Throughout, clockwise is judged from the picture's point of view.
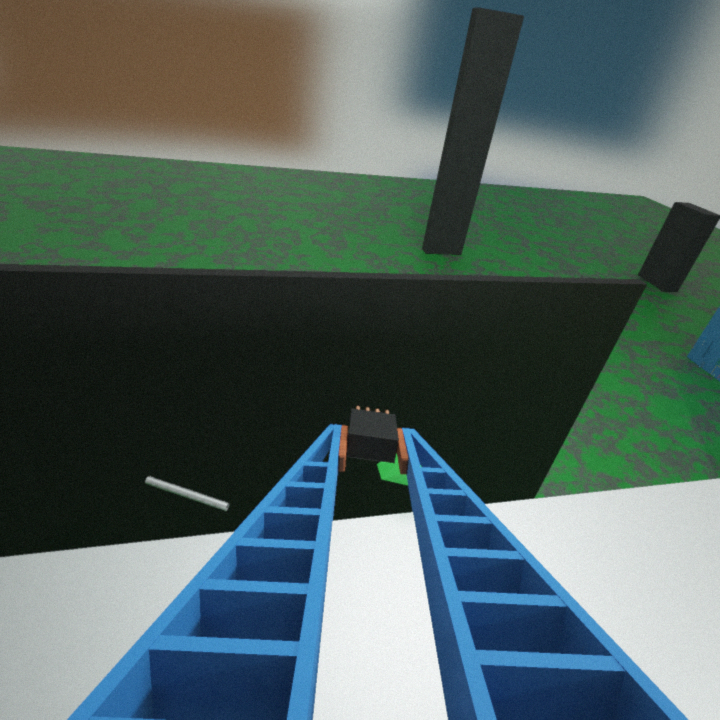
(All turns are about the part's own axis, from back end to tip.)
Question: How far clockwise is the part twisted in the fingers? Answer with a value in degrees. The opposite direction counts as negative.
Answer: 5
